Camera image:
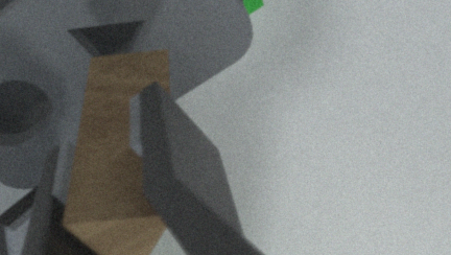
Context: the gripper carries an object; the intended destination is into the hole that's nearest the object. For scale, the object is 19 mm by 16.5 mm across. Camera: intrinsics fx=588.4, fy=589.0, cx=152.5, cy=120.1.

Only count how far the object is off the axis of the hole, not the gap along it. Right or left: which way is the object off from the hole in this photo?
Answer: It's off to the right.

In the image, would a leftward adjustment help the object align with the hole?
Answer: Yes

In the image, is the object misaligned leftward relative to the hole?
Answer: No

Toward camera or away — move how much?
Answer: 1.4 mm toward the camera.
